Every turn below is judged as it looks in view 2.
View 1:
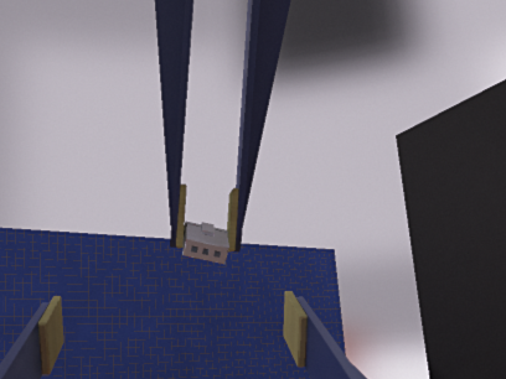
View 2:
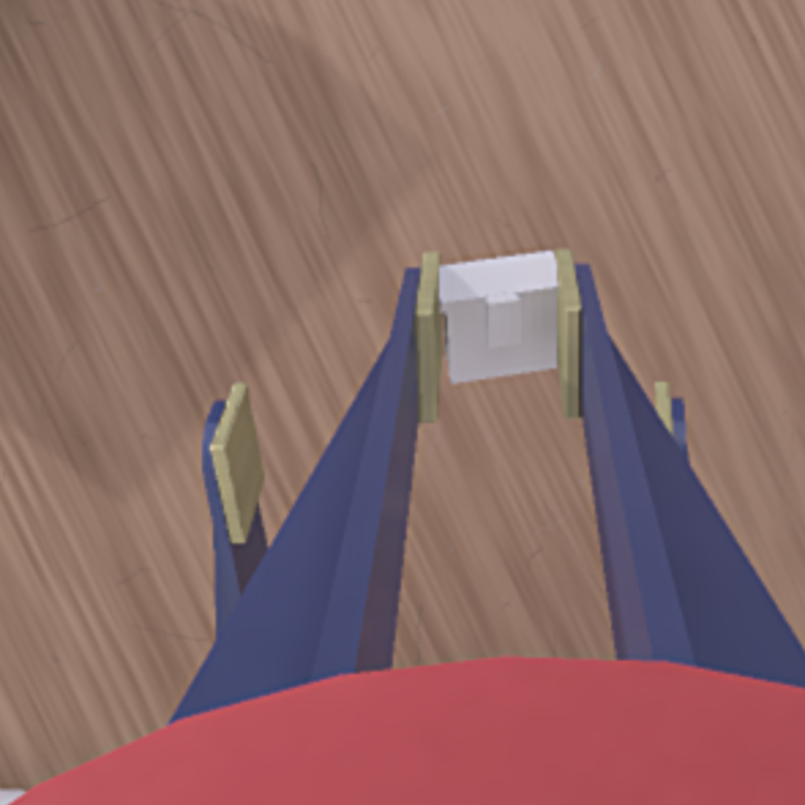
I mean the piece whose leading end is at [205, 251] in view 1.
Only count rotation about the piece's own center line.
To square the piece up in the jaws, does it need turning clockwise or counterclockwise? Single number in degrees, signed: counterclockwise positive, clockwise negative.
-9
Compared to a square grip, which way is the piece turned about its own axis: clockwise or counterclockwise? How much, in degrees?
counterclockwise, 9°
